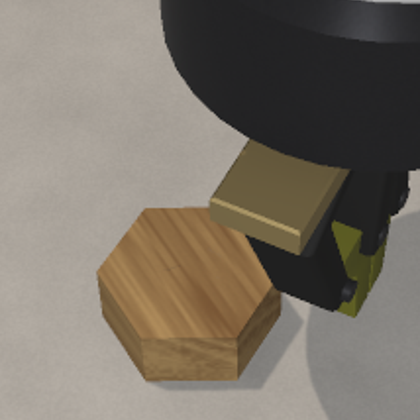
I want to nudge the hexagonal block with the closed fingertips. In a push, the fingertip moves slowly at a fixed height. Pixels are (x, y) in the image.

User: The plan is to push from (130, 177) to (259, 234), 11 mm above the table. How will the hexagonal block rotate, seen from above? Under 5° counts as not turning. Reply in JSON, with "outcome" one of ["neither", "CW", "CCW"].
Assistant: {"outcome": "CW"}
